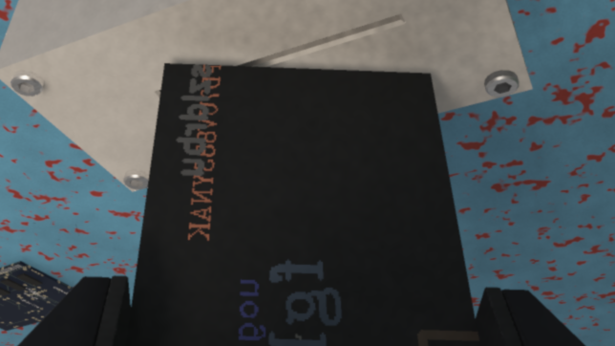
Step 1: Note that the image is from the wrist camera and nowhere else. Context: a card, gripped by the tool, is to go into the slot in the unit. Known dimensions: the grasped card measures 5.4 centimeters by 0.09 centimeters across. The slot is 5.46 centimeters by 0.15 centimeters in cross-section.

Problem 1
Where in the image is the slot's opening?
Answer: [271, 59]

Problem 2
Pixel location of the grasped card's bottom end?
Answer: [298, 68]

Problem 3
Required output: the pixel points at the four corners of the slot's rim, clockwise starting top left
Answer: [161, 91], [394, 18], [396, 23], [165, 95]

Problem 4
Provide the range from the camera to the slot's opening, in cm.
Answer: 14.2 cm

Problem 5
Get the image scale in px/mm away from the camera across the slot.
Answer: 3.3

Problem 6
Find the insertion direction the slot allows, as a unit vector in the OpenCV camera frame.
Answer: [0.03, -0.76, 0.64]

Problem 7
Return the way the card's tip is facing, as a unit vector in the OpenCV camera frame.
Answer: [0.01, -0.78, 0.63]

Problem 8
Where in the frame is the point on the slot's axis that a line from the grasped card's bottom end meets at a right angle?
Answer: [271, 68]

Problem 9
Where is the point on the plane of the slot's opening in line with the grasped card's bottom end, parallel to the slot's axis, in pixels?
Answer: [297, 59]

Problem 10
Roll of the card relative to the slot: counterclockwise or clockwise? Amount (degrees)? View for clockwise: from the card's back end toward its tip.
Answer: Clockwise, 29°

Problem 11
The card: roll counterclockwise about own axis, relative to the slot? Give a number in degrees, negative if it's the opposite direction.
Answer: -29

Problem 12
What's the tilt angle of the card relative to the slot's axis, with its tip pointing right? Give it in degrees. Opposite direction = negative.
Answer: -1

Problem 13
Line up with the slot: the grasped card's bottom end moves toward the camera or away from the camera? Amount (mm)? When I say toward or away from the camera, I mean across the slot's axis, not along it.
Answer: Away, 0.1 mm

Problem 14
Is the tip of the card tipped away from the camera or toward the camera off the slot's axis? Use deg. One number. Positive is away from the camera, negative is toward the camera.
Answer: -1
